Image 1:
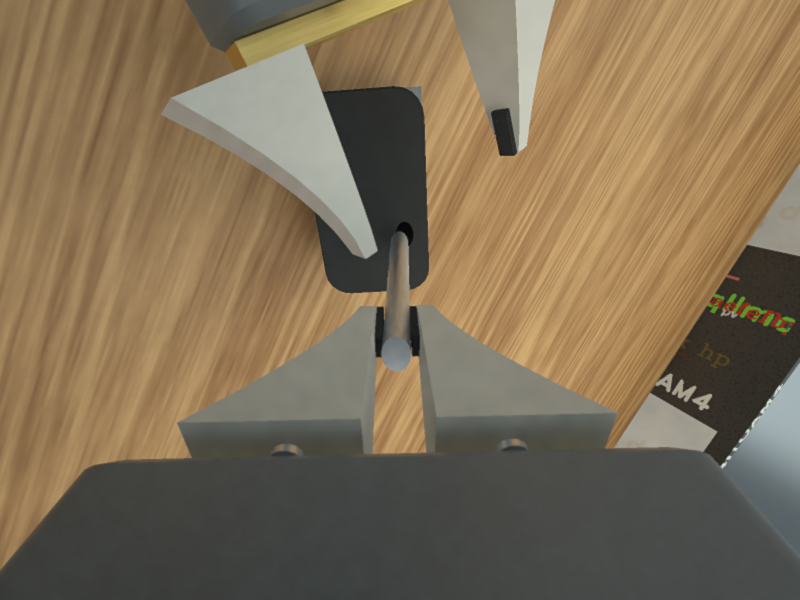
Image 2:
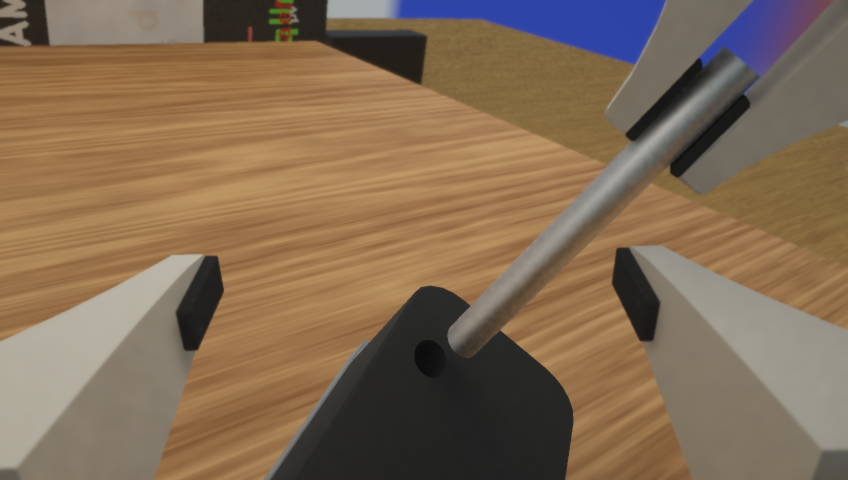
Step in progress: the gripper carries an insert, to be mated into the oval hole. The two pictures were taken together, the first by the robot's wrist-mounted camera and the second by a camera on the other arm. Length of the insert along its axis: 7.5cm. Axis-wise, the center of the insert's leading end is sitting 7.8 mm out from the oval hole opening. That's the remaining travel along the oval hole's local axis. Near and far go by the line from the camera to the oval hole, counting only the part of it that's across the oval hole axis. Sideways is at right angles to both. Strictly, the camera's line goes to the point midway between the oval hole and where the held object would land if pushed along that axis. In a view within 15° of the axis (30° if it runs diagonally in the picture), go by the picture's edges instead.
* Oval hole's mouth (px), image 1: x=404, y=234
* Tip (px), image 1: x=399, y=244
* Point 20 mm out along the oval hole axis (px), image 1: x=404, y=249
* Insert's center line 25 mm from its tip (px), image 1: x=398, y=269
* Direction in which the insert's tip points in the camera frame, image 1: [0.01, -0.52, 0.86]
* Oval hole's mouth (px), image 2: x=430, y=358
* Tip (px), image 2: x=462, y=340
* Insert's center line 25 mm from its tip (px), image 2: x=540, y=262
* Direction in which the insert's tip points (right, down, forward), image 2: [-0.59, 0.68, 0.44]
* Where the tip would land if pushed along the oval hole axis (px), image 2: x=441, y=361
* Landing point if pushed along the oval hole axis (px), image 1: x=399, y=238
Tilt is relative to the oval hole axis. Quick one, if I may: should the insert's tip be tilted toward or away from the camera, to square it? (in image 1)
Away
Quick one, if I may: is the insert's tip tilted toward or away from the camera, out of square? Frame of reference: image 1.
Toward
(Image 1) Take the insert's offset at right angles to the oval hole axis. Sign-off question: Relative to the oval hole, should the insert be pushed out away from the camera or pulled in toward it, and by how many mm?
In toward the camera, 1.9 mm
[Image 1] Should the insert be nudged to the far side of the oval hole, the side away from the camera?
No
